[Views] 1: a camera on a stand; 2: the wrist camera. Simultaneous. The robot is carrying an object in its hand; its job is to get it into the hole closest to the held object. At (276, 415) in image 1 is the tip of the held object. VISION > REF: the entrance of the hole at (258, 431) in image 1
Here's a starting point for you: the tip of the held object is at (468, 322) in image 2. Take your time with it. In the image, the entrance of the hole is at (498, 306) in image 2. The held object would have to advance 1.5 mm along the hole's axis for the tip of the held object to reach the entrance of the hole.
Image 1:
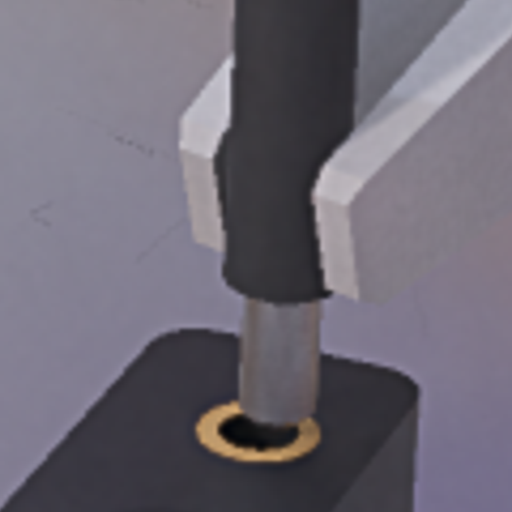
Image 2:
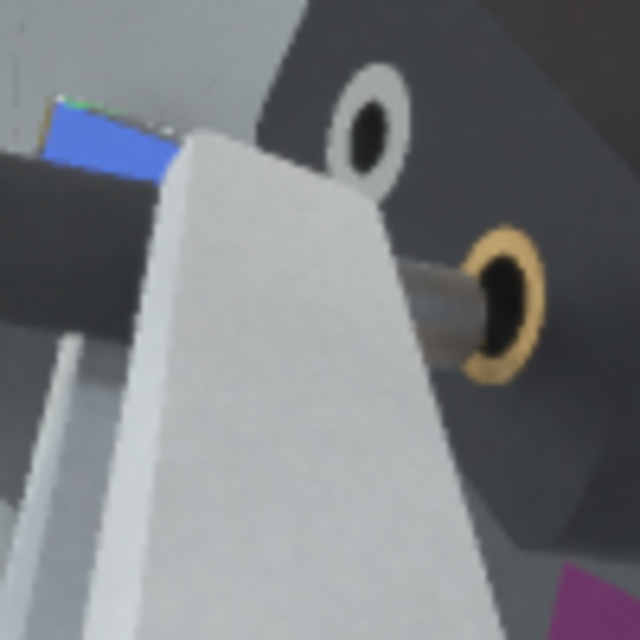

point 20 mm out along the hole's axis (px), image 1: (270, 177)
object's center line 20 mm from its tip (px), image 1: (289, 159)
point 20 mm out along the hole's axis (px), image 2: (192, 248)
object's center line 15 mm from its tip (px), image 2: (241, 281)
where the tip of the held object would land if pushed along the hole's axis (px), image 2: (490, 326)
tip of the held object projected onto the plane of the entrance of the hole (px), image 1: (275, 434)
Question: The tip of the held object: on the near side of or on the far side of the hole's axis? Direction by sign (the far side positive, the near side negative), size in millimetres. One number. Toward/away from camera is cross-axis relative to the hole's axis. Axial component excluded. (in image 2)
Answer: 0.4
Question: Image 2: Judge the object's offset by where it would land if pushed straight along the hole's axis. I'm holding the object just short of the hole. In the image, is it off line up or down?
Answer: down
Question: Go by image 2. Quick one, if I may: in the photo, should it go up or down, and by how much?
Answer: Up, 1.2 mm
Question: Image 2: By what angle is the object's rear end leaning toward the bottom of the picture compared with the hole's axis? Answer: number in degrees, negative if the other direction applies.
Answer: 0
